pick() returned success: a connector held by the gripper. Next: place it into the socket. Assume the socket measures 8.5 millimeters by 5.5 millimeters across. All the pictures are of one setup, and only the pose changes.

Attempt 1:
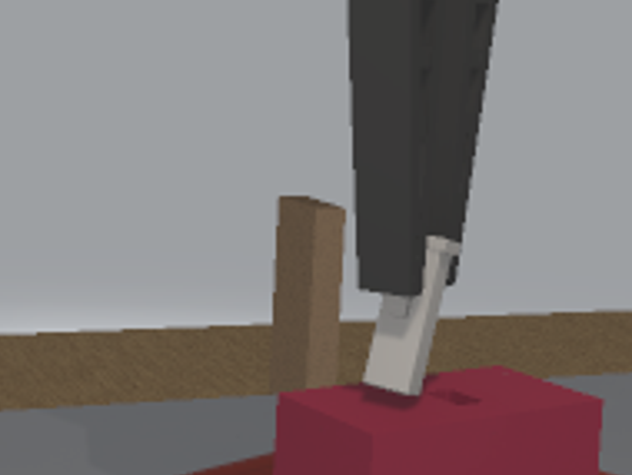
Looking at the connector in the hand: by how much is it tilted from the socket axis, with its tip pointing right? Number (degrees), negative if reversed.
-10
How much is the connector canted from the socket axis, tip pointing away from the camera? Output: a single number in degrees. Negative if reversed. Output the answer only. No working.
-11
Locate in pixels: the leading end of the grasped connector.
(390,389)
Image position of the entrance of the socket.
(454,397)
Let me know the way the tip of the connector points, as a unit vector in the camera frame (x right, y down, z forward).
[-0.23, 0.97, -0.07]

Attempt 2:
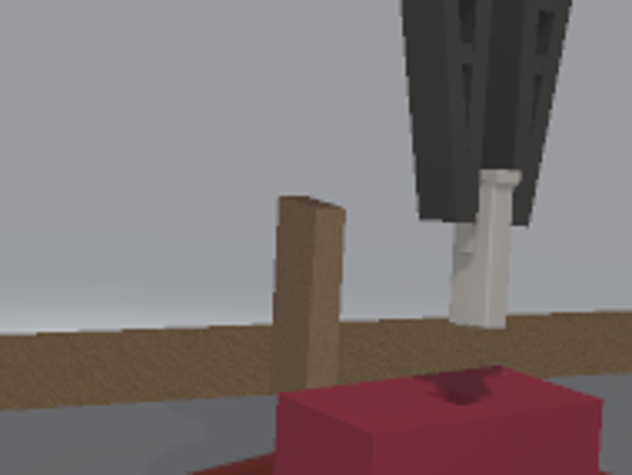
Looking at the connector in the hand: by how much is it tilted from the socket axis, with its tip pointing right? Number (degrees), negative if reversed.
0
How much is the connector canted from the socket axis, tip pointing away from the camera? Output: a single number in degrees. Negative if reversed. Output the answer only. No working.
-8
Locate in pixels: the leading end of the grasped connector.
(476,326)
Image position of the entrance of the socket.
(454,397)
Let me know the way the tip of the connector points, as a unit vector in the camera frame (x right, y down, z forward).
[-0.06, 1.00, -0.03]

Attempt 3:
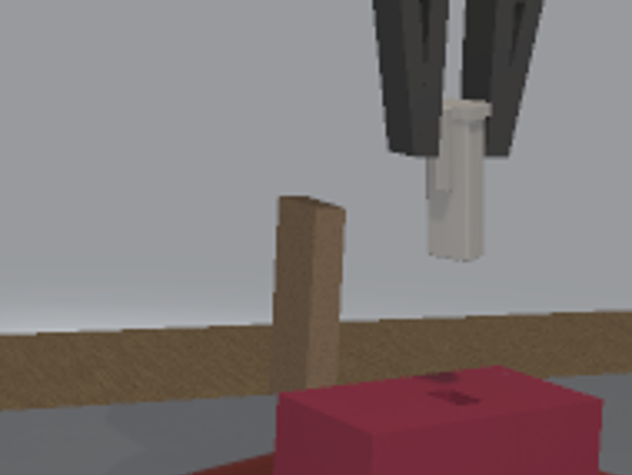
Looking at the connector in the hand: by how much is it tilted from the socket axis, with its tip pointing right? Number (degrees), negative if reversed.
4
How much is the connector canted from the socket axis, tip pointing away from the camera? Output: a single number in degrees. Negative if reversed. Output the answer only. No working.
9
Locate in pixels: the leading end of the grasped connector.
(455,255)
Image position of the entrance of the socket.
(454,397)
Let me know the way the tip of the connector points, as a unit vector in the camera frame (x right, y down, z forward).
[0.03, 0.97, 0.24]
